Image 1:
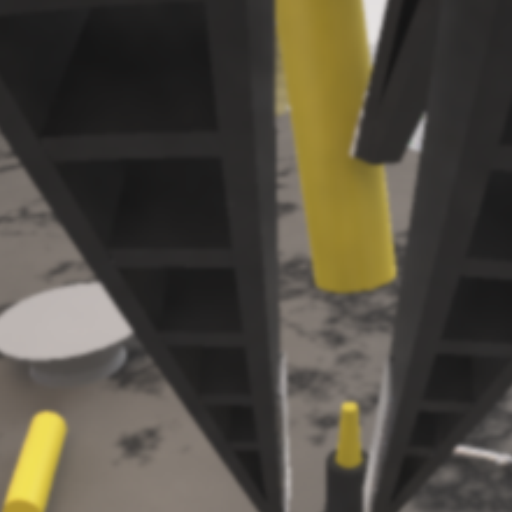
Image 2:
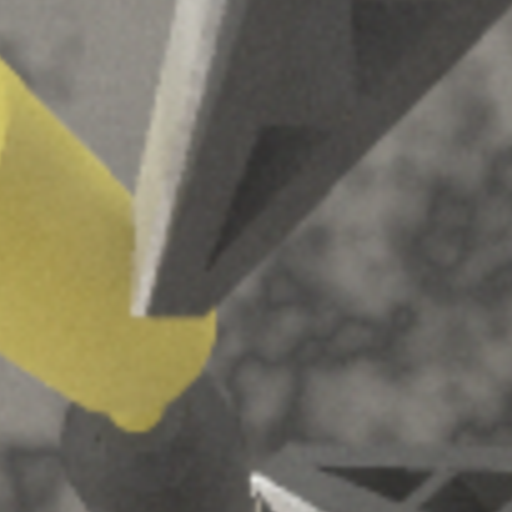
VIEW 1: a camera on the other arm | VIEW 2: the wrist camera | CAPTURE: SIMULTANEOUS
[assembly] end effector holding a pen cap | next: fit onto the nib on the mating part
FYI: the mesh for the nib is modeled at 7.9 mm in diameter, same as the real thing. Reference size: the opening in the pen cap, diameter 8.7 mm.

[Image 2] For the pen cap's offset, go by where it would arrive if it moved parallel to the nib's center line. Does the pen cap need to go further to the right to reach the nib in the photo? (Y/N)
N
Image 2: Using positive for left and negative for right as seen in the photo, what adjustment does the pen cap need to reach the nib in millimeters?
+1.8 mm
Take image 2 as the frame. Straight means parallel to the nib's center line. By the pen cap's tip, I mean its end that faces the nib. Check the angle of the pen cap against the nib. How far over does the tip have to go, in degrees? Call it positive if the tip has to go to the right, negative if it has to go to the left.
-10°
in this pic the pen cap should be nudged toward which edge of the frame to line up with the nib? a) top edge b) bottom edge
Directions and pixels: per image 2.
a
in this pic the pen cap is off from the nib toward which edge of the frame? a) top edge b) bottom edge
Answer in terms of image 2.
b
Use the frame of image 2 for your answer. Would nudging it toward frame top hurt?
No
